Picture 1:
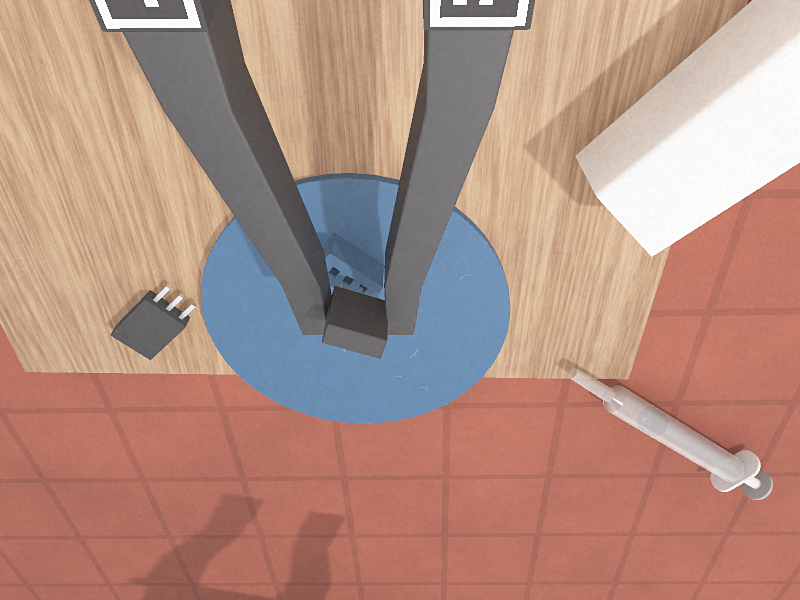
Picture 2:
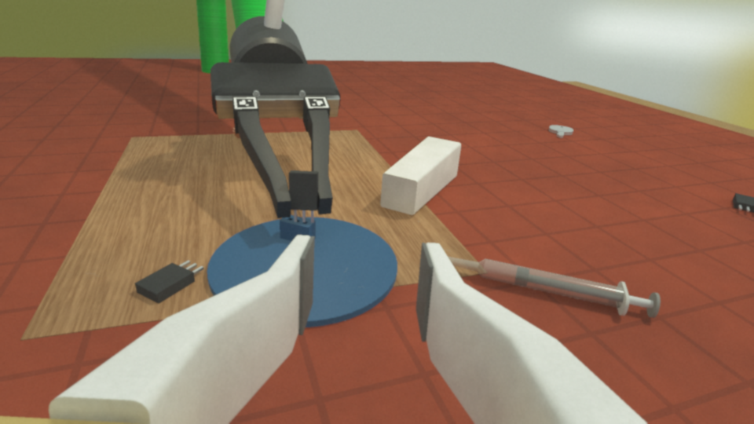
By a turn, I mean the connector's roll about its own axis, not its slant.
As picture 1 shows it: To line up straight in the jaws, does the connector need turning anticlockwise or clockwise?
Anticlockwise
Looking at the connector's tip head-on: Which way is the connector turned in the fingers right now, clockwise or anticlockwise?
Anticlockwise
